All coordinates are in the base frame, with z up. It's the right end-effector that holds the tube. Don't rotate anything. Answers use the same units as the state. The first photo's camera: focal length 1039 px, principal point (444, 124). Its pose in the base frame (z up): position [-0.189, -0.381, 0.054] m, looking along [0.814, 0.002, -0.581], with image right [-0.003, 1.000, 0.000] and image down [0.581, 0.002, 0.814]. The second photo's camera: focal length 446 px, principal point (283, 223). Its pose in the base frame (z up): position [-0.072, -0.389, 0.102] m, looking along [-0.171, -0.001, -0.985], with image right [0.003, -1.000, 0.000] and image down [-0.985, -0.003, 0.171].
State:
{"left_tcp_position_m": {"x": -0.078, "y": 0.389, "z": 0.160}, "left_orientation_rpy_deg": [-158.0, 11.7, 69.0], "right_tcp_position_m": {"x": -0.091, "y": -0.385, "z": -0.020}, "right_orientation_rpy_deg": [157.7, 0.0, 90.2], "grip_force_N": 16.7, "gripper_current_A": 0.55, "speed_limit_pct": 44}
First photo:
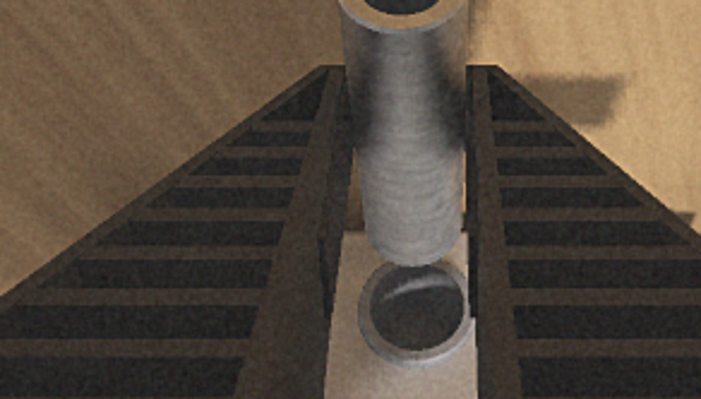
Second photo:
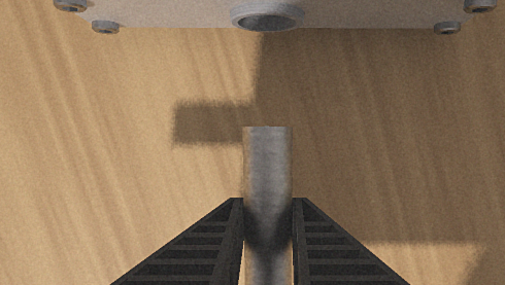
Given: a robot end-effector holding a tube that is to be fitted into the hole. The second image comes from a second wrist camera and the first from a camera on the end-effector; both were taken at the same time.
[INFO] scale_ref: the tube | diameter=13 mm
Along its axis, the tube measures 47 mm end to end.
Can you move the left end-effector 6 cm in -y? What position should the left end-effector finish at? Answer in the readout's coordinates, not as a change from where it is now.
{"x": -0.078, "y": 0.329, "z": 0.160}

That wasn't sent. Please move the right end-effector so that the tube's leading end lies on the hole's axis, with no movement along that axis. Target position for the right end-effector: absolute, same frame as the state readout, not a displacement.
{"x": -0.091, "y": -0.385, "z": -0.020}
